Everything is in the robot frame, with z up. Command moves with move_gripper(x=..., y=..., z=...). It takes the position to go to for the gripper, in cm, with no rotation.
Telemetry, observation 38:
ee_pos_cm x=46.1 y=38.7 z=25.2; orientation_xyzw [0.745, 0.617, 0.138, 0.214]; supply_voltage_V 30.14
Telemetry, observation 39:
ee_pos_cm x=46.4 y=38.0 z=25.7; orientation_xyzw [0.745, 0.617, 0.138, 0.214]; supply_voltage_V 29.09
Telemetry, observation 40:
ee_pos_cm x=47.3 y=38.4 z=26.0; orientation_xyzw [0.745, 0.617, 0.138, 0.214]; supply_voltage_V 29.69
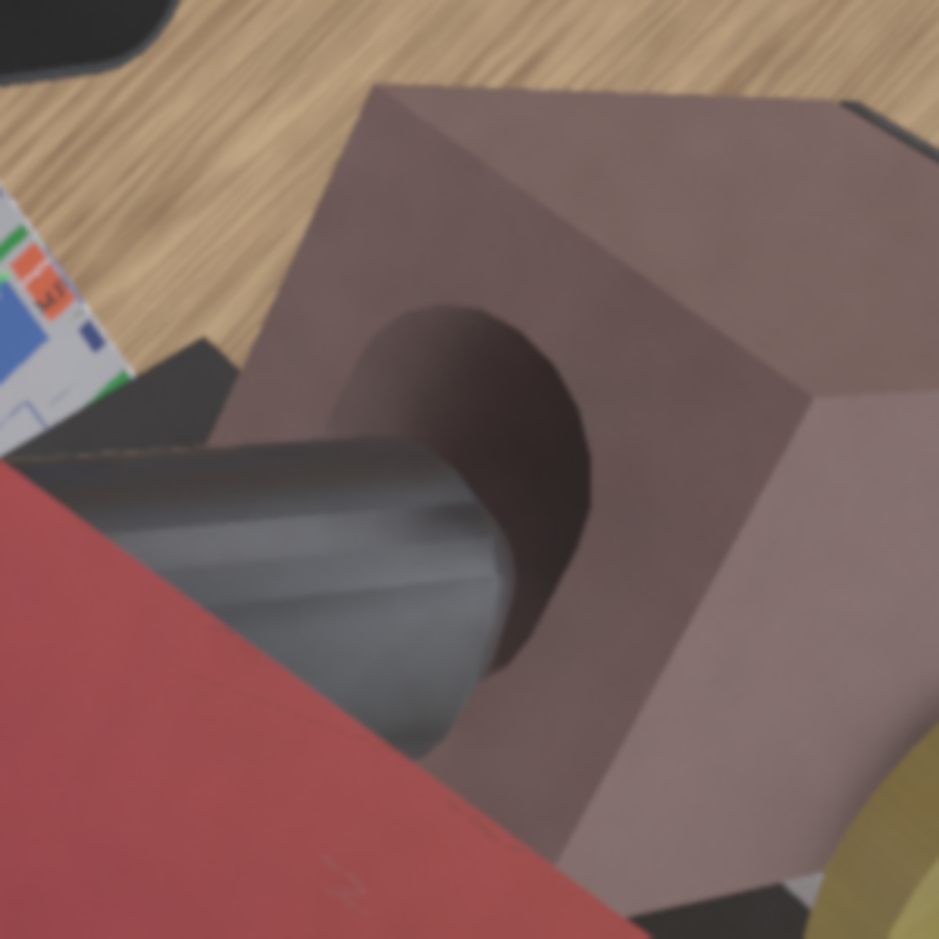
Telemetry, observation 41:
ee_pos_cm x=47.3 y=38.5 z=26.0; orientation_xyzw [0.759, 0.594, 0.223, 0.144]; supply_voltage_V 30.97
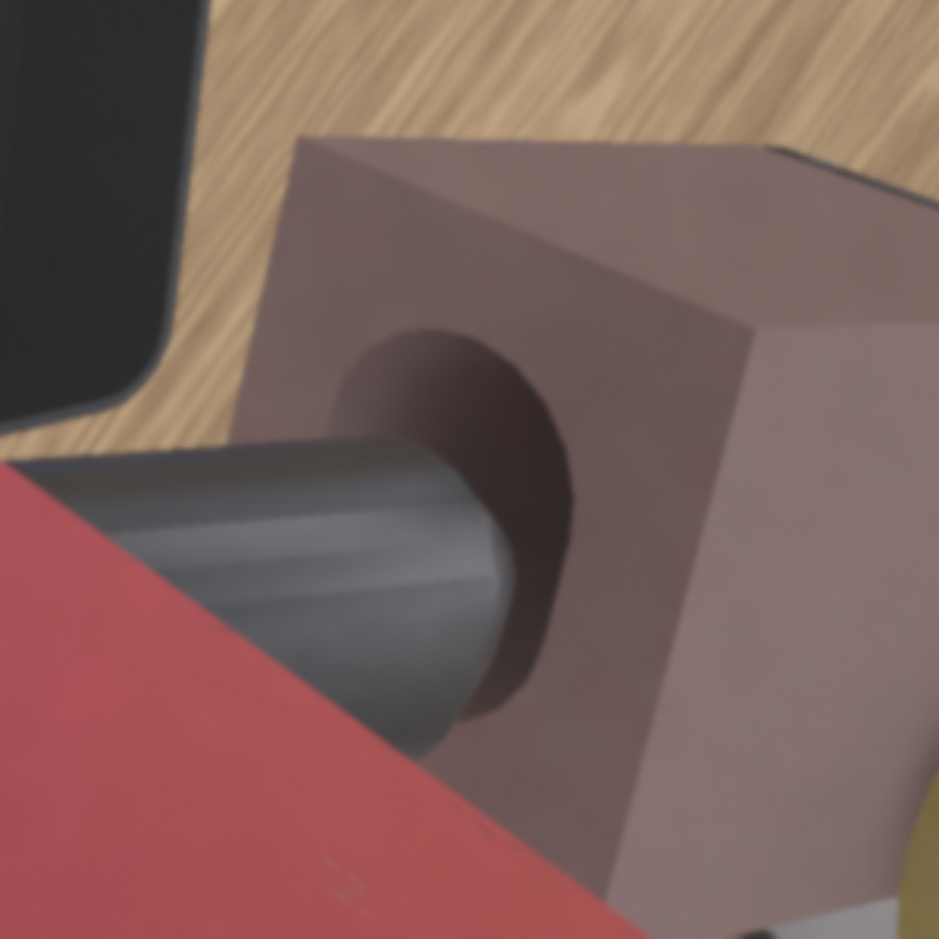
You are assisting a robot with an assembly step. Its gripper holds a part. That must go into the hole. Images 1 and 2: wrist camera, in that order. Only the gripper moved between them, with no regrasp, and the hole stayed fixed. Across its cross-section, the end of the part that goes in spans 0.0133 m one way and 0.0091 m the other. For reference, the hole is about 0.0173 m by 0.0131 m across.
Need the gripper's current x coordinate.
47.3
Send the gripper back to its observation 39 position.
move_gripper(x=46.4, y=38.0, z=25.7)
